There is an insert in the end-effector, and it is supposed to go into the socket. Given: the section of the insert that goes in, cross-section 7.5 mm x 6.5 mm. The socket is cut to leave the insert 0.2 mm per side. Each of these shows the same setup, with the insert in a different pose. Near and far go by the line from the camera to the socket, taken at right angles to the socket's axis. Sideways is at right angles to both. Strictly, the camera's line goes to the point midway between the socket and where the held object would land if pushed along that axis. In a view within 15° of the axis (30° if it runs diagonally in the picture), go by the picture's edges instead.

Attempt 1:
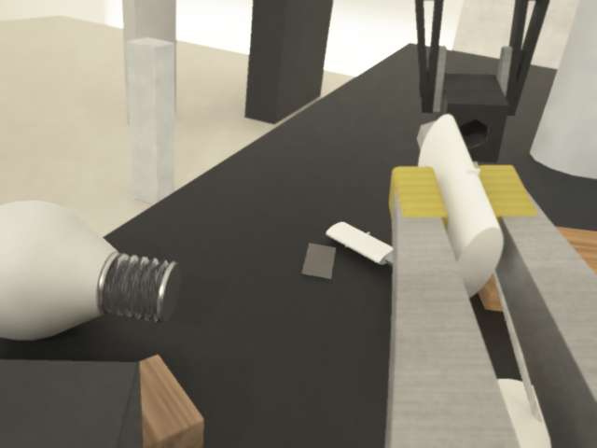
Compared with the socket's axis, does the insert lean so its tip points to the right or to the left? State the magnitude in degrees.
5.3° left
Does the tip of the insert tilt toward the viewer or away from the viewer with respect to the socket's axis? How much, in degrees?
7.2° toward
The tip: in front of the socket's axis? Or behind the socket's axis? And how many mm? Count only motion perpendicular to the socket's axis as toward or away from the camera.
4 mm in front

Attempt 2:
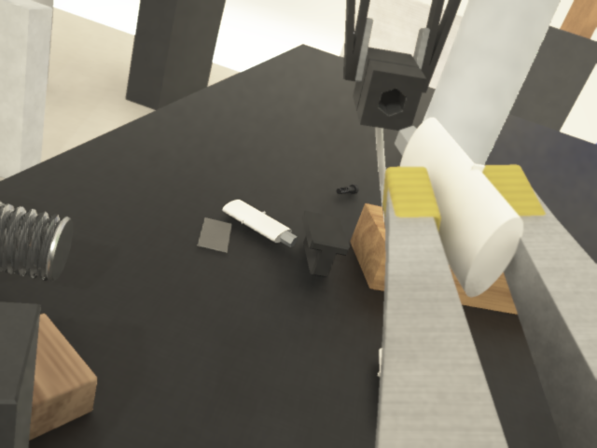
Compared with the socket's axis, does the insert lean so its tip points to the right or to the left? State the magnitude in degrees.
6.9° left
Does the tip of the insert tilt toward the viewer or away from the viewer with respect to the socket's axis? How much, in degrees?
6.0° toward
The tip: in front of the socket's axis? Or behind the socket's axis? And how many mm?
5 mm behind

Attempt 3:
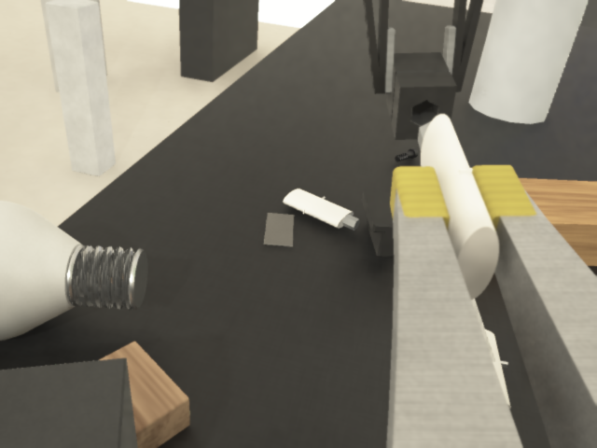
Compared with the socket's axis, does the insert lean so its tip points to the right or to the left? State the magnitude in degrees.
0.0°
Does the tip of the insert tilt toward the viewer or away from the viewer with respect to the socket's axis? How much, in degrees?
0.0°
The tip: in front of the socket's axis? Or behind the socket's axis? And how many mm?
0 mm

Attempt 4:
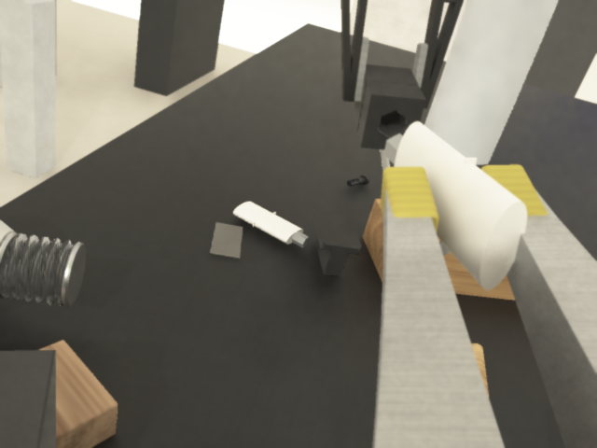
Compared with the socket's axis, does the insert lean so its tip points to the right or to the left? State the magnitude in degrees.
14.8° left
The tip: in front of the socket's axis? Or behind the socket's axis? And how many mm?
1 mm behind

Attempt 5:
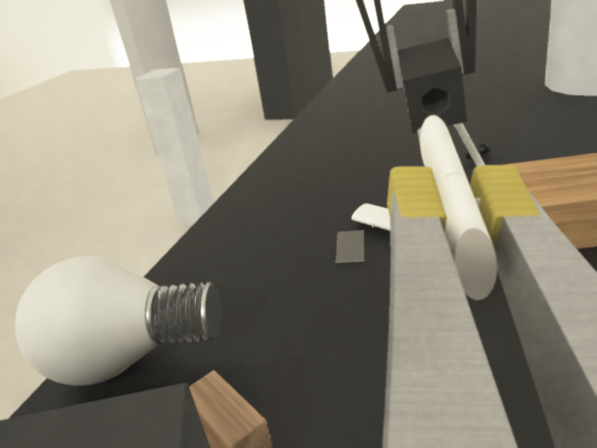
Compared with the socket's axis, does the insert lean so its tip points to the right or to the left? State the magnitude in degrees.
2.2° left
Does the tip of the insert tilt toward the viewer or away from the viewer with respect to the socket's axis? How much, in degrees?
3.3° toward
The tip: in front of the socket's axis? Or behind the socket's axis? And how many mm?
3 mm behind

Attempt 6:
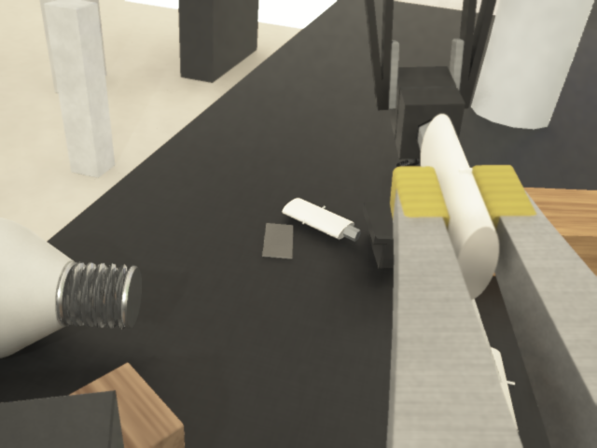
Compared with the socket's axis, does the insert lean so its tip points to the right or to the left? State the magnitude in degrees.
0.0°
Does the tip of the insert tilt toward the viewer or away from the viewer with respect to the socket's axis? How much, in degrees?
0.0°
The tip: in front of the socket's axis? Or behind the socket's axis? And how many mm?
0 mm

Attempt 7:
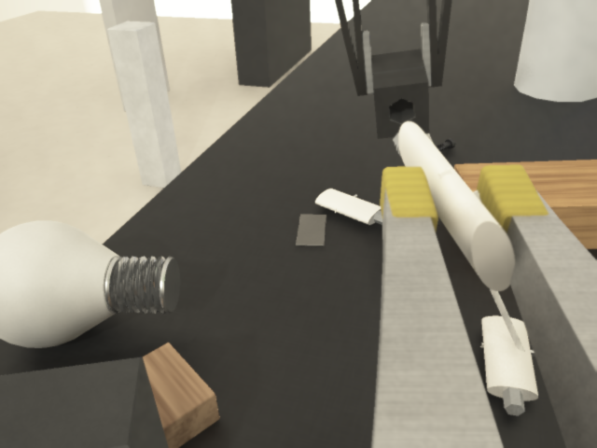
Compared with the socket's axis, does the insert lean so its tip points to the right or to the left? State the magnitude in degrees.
15.1° left
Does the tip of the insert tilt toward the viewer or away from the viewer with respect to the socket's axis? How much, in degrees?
0.6° away

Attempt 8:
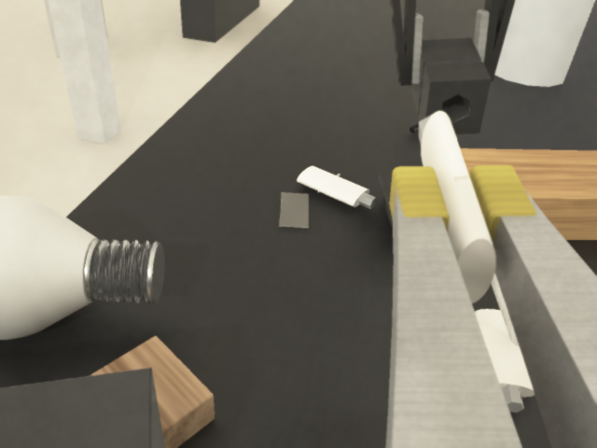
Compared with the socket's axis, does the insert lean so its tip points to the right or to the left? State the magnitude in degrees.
0.1° left
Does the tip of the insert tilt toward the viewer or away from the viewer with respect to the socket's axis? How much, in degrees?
0.4° toward
